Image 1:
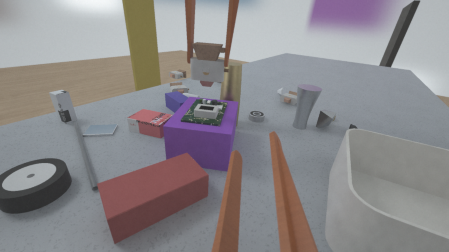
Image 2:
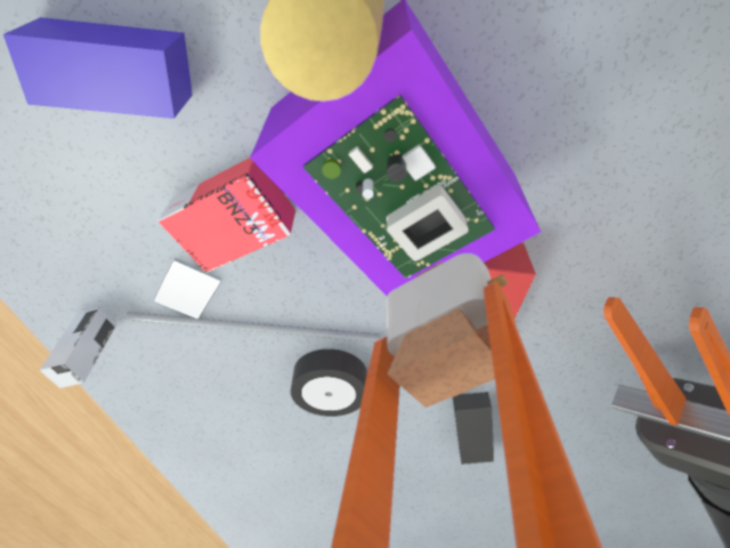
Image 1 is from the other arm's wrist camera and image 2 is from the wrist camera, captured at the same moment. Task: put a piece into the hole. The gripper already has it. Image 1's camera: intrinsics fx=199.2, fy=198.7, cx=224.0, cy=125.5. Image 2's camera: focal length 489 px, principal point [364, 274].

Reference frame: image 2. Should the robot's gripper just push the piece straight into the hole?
Yes. It's lined up and straight, so guide it straight in.
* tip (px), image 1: [207, 85]
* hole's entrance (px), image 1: [206, 107]
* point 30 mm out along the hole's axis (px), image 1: [207, 82]
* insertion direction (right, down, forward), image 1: [-0.06, 0.88, 0.47]
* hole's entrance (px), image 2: [427, 230]
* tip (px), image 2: [434, 273]
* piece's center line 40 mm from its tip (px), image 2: [447, 365]
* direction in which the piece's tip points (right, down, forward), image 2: [0.01, -0.64, 0.77]
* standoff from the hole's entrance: 26 mm
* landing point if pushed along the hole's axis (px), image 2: [427, 230]
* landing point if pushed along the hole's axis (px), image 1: [206, 107]
